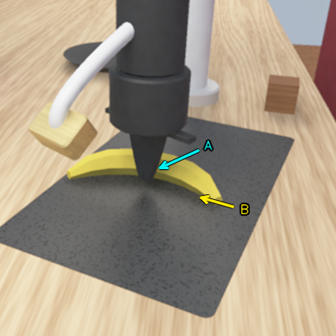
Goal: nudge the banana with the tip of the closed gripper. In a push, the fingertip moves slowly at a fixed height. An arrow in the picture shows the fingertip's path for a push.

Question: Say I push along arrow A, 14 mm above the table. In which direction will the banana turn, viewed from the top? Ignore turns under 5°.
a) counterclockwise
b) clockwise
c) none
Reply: b
